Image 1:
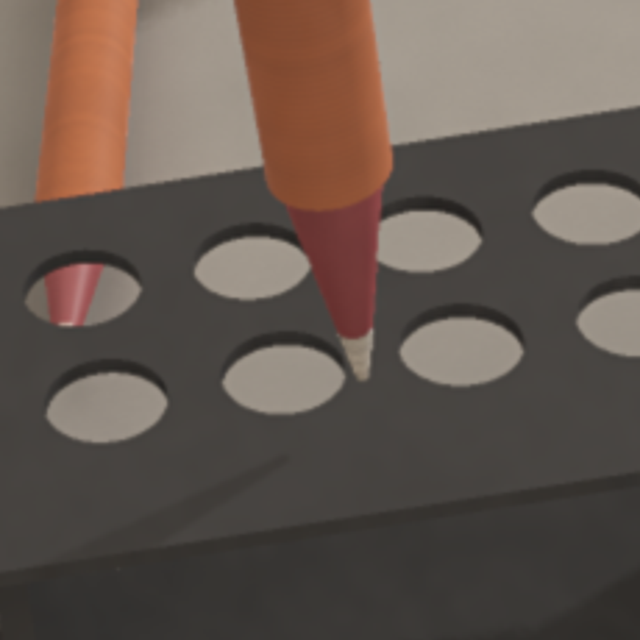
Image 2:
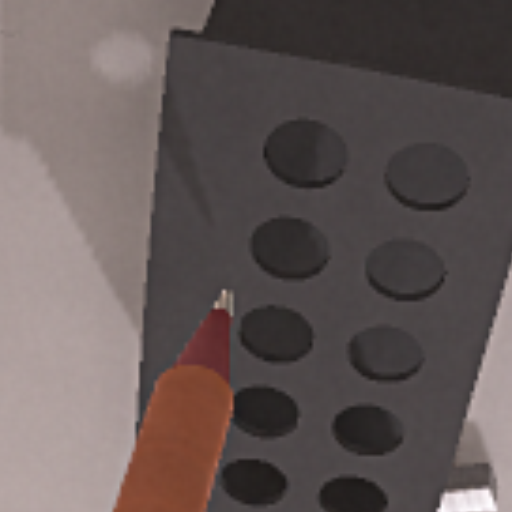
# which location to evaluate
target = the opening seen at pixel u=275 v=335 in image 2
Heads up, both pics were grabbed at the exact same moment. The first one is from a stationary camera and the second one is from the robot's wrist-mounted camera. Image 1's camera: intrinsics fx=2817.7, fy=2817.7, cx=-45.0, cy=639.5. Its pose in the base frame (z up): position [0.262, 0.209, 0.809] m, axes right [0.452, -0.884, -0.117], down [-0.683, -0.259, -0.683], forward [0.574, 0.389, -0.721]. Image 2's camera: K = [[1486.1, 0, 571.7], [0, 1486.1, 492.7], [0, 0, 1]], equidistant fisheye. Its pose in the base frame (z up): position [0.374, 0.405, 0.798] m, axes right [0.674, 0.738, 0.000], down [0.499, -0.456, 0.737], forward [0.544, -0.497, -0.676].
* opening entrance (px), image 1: [461, 343]
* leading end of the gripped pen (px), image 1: [362, 376]
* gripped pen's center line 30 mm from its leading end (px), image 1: [320, 113]
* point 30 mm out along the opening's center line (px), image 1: [465, 74]
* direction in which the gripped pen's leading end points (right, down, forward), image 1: [0.22, 0.65, 0.73]
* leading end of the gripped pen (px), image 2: [227, 292]
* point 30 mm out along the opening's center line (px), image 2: [245, 483]
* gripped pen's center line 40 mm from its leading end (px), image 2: [169, 477]
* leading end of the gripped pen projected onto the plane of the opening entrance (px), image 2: [233, 271]
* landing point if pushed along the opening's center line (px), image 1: [363, 415]
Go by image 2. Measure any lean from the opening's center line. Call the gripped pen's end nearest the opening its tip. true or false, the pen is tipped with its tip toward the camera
false
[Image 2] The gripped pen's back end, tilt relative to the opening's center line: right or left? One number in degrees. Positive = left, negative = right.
2
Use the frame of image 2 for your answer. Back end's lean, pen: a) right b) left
b
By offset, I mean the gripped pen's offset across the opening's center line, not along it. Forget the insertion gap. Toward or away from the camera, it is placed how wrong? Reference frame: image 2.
Too much toward the camera
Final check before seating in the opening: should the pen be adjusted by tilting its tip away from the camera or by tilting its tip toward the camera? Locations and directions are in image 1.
It should be adjusted by tilting its tip 3° toward the camera.
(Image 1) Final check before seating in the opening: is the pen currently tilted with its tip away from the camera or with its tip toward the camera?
It is tilted with its tip 3° away from the camera.
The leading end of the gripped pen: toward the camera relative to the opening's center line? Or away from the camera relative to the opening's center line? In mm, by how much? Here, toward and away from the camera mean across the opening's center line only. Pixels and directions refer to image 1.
toward, 10 mm
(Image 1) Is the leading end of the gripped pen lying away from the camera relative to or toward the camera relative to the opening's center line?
toward
